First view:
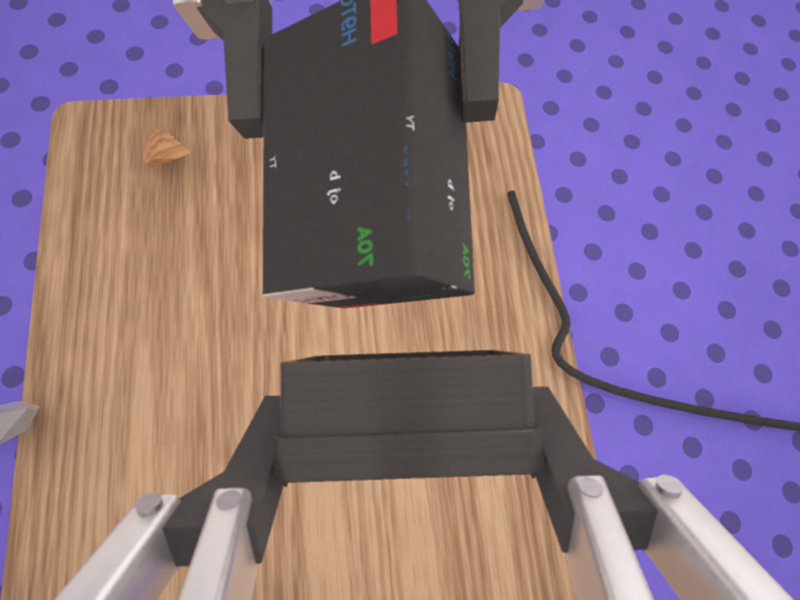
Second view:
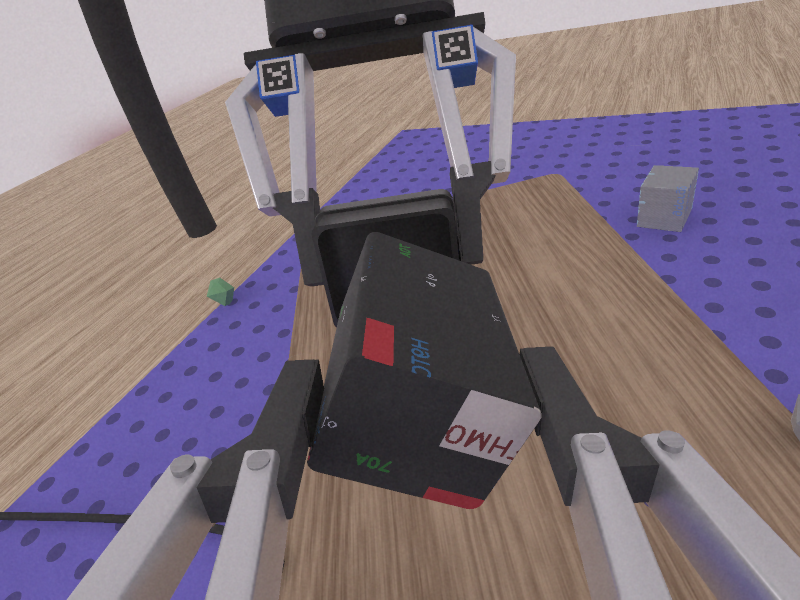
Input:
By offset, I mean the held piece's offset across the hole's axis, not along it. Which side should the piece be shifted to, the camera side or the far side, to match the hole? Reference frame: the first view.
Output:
The camera side, 3.9 mm.
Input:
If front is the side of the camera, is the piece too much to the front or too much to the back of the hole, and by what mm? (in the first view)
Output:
Too much to the back, 3.9 mm.
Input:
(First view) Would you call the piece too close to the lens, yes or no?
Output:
No
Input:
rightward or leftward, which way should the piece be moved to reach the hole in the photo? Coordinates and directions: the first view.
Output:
rightward
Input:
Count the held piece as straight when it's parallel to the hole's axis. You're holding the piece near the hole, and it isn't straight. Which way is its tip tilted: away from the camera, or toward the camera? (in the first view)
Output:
toward
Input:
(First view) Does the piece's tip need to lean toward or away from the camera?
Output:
It needs to lean away from the camera.
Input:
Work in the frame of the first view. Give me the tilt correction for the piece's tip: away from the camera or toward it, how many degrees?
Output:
Away from the camera, 3°
